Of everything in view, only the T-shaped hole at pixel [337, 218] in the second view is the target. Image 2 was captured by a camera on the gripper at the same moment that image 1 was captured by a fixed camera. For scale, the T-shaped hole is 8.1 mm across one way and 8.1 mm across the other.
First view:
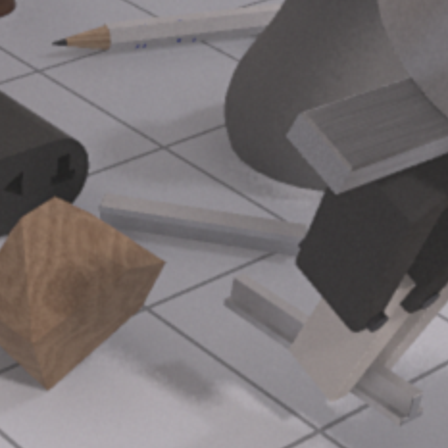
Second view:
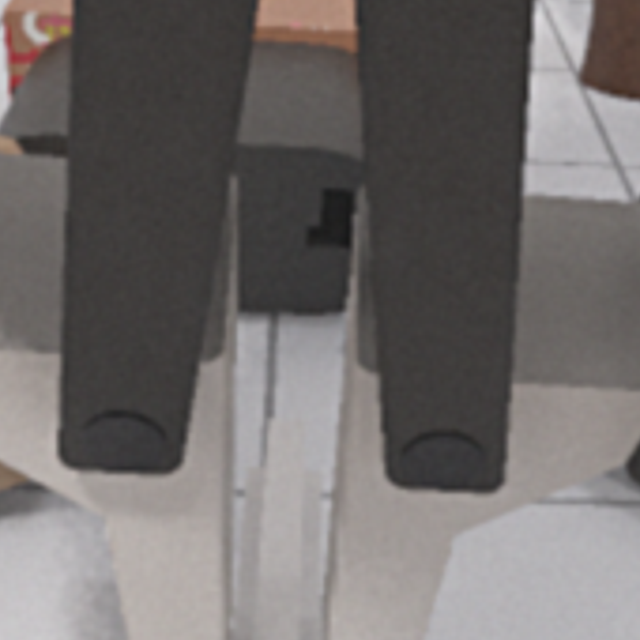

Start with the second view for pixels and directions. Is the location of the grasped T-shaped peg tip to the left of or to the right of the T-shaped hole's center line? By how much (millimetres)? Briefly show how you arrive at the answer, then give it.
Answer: Tip at (285, 451), T-shaped hole at (337, 218)
Gap along the axis ≈ 71.1 mm
Pushed straight in, it lands at (298, 189)
Its miss has a component of 39.3 px to the left
Scale that way ≈ 7.65 px/mm
Offset = 39.3 / 7.65 = 5.1 mm
=> Left, 5.1 mm

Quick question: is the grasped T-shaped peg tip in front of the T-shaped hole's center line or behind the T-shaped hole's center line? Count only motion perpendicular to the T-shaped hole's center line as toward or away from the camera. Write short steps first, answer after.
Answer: The second view: tip at (285, 451), T-shaped hole at (337, 218)
The first view: tip at (235, 287), T-shaped hole at (63, 168)
Let g be the gap along the axis, d the offset away from the second view's camera, and s the offset to the right in the second view
s ≈ -5.1 mm
In the second view it looks 21.4 mm out along the axis: 0.35 g + 0.94 d + 0.03 s = 21.4
In the first view it looks 48.8 mm out along the axis: 0.75 g + 0.44 d + 0.5 s = 48.8
Solving: g = 70.4 mm, d = -3.3 mm
=> In front

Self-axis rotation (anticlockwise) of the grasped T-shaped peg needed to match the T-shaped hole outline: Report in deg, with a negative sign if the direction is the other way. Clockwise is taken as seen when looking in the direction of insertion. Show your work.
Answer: Across its tip, its midline runs from (247, 449) to (323, 454)
Matched to the T-shaped hole, that would run from (247, 450) to (323, 453)
So it's rolled about 2° clockwise
=> 2
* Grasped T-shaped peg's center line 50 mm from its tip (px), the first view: (396, 395)
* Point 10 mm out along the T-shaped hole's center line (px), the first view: (87, 184)
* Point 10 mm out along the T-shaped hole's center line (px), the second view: (337, 247)
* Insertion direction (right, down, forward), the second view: [-0.06, -0.56, 0.83]
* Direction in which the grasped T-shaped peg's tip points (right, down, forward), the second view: [-0.06, -0.56, 0.83]
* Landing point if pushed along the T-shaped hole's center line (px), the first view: (48, 161)
